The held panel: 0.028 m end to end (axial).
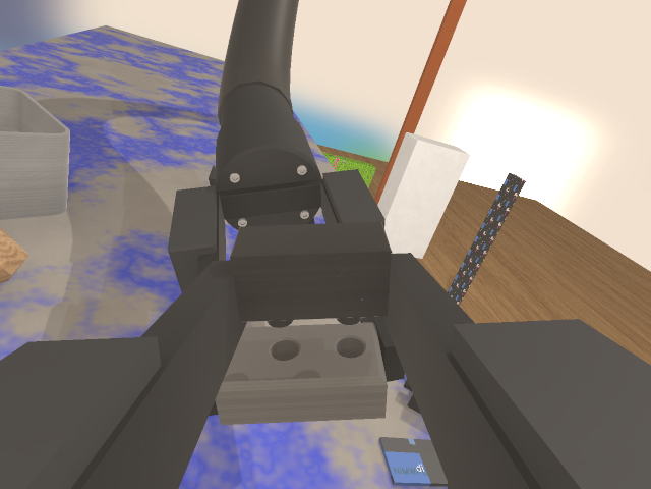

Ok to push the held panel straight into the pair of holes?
Yes. It's lined up and straight, so slide it straight in.
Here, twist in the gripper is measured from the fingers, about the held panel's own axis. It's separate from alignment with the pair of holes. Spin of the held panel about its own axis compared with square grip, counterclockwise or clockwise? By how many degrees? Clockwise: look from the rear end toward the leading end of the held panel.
0 degrees
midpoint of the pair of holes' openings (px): [317, 347]
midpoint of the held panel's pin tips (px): [314, 319]
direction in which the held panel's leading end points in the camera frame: [0.03, 0.86, 0.50]
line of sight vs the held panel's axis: 50 degrees
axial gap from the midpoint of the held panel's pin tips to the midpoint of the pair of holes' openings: 11.3 mm
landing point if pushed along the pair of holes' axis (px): [316, 347]
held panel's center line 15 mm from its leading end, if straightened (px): [312, 276]
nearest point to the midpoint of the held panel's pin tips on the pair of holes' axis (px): [316, 318]
